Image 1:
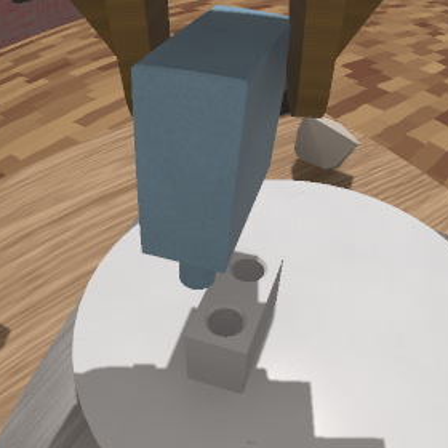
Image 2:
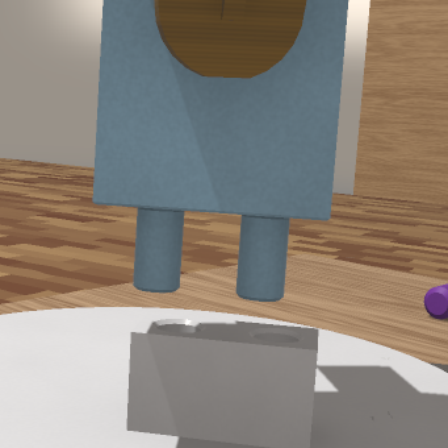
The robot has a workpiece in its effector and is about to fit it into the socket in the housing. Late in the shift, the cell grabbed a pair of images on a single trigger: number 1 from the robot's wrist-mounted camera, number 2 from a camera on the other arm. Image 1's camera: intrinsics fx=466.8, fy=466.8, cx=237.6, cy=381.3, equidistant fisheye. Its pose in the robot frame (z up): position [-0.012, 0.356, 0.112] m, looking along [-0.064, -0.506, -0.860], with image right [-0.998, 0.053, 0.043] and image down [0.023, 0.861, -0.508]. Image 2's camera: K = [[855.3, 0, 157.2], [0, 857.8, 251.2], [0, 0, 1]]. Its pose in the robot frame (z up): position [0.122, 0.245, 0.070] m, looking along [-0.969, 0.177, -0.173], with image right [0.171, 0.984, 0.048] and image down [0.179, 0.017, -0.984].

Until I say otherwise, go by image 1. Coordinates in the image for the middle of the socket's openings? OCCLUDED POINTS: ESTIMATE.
(237, 292)
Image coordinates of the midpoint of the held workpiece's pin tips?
(209, 251)
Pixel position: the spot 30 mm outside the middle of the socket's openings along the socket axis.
(244, 187)
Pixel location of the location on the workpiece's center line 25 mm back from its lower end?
(216, 160)
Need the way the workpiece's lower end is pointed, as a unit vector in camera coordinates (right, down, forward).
[-0.10, 0.49, 0.87]
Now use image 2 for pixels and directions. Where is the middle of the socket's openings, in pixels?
(227, 330)
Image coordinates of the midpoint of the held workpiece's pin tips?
(207, 293)
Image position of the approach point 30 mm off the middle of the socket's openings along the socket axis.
(238, 158)
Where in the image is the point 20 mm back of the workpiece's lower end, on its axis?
(215, 172)
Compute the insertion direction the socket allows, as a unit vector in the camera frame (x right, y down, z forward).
[-0.05, 0.98, 0.17]
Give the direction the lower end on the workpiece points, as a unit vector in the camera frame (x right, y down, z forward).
[-0.06, 0.99, 0.12]
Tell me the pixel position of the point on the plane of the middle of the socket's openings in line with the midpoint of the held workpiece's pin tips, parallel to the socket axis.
(204, 340)
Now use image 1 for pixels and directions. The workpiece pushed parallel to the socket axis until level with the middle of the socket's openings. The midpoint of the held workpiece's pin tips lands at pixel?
(209, 275)
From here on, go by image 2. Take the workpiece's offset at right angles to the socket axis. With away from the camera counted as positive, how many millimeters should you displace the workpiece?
7.6 mm
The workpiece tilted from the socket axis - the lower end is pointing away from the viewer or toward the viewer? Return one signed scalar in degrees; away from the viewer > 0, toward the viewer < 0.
-3
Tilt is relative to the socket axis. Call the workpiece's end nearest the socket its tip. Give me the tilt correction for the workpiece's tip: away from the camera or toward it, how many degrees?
Away from the camera, 3°
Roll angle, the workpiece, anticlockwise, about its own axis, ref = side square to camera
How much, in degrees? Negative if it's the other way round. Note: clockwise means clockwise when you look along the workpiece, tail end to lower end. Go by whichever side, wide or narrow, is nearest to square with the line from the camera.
-4
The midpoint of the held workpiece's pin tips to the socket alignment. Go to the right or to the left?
Right
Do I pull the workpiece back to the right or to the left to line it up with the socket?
right
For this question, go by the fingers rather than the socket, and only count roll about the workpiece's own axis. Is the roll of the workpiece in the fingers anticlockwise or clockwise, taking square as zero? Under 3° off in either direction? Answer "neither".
Clockwise
